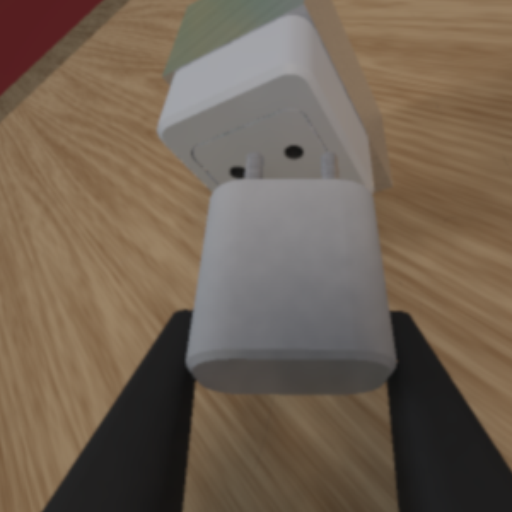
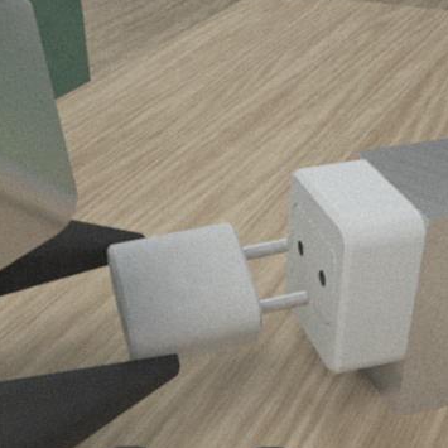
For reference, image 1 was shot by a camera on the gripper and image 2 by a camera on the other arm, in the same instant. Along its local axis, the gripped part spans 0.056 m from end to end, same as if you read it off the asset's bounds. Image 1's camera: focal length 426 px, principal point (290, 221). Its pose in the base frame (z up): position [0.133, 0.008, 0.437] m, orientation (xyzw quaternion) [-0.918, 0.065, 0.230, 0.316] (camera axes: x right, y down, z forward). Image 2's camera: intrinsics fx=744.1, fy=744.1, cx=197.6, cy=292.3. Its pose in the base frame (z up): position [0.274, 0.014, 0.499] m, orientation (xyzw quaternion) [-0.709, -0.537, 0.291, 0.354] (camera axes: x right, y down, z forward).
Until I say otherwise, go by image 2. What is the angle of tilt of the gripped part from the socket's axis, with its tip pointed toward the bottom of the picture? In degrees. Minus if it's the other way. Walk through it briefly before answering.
Tip at (297, 270)
50 mm back along its center line: (139, 303)
If it were straight, that would be at (138, 298)
The difference has a component of 5.1 px toward the bottom of the picture
At about 3.36 px/mm, that's 5.1 / 3.36 = 1.5 mm
Its back end leans asin(1.5 / 50) = 2° that way, so its tip points toward the top of the picture
=> -2
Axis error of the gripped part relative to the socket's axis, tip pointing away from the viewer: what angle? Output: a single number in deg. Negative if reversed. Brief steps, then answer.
If it were straight, the gripped part would be seen about 71° from end-on
It's seen about 72° from end-on
Its back end leans 72 - 71 = 1° away from the viewer, so its tip points toward the viewer
=> -1
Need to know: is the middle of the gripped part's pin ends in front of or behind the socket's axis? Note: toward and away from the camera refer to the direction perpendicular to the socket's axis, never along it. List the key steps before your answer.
Image 2: tip at (297, 270), socket at (311, 262)
Image 1: tip at (292, 156), socket at (265, 162)
Let g be the gap along the axis, d the offset away from image 2's camera, and s the offset downward in image 2
s ≈ 1.7 mm
In image 2 it looks 4.5 mm out along the axis: 0.94 g + 0.34 d = 4.5
In image 1 it looks -2.3 mm out along the axis: 0.7 g + 0.67 d + 0.25 s = -2.3
Solving: g = 10.1 mm, d = -14.6 mm
=> In front
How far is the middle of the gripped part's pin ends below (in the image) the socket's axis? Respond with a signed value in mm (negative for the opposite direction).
1.7
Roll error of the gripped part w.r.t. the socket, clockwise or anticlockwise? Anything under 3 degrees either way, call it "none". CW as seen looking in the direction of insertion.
Clockwise
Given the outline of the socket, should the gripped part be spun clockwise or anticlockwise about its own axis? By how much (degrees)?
28 degrees anticlockwise
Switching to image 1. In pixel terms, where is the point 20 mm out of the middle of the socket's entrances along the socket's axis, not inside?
(260, 215)
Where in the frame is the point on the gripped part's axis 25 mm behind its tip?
(291, 236)
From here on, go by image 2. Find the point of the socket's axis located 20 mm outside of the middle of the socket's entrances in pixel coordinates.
(253, 273)
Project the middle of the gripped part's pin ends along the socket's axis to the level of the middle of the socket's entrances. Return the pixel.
(327, 265)
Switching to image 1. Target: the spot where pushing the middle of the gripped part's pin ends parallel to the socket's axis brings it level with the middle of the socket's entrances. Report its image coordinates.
(292, 130)
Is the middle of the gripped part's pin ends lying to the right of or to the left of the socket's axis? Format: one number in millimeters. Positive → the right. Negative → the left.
7.2
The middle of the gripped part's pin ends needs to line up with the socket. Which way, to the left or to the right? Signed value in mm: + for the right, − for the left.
-7.2
